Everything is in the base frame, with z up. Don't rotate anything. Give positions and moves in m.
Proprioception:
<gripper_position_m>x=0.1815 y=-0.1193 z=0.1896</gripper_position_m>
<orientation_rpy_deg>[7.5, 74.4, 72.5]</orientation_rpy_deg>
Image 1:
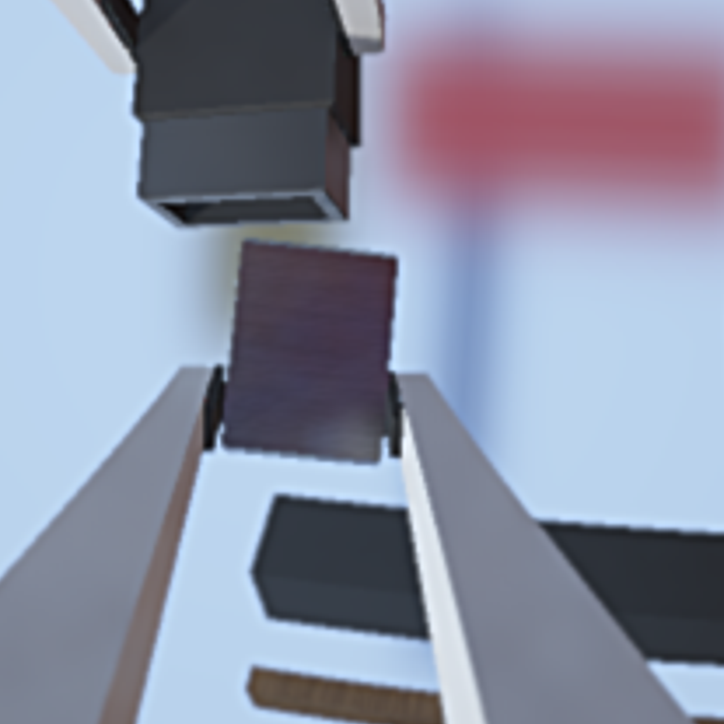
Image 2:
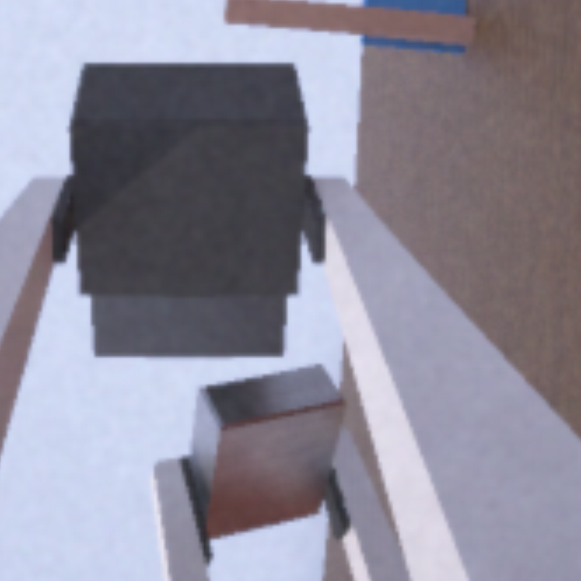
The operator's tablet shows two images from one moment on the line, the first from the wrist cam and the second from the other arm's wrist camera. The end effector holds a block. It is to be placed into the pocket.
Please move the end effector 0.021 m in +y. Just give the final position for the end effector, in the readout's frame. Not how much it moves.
x=0.1815 y=-0.0983 z=0.1896
